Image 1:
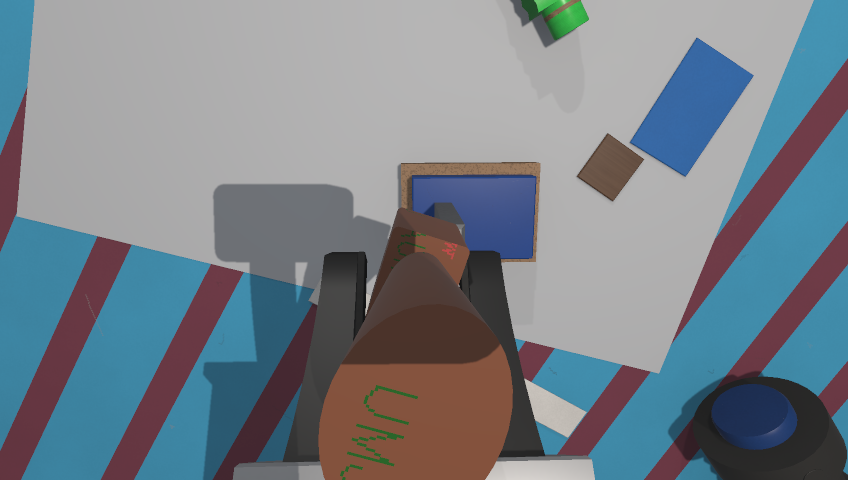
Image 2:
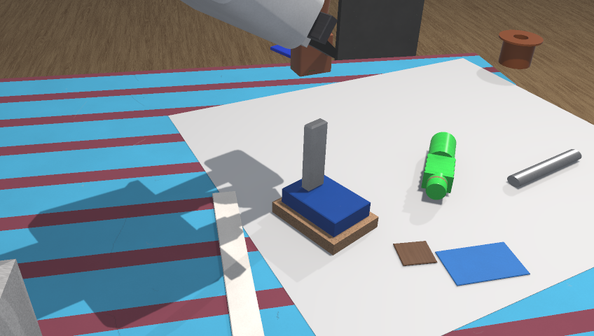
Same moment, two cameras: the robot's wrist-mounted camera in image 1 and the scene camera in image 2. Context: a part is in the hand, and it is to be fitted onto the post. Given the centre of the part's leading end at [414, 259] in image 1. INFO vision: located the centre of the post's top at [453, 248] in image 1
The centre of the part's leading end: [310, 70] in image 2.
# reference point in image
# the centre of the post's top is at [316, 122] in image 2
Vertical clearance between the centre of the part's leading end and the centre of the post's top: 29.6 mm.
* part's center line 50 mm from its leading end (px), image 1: [414, 363]
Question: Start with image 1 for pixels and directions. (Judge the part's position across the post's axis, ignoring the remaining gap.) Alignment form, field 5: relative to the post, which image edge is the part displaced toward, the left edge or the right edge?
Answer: Left edge
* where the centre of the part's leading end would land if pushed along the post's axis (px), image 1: [413, 233]
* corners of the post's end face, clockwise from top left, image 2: [307, 123], [320, 118], [325, 120], [311, 126]
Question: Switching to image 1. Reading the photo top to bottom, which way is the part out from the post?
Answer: Toward the top
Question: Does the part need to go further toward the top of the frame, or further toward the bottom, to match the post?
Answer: Further toward the bottom
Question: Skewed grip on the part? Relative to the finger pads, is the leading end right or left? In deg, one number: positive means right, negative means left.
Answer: 0
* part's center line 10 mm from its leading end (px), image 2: [311, 54]
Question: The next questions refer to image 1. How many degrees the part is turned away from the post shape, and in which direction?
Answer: 18° clockwise
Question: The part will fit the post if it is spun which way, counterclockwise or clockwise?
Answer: counterclockwise
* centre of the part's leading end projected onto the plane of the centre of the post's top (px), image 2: [308, 113]
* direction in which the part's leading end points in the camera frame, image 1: [-0.02, -0.22, 0.98]
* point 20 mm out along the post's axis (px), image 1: [460, 267]
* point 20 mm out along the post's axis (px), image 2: [317, 92]
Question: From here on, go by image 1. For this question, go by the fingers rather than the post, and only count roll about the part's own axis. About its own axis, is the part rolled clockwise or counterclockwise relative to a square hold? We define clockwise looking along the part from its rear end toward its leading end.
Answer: clockwise
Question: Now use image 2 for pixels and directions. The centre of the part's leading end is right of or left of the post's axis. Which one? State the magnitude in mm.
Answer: left, 5.1 mm
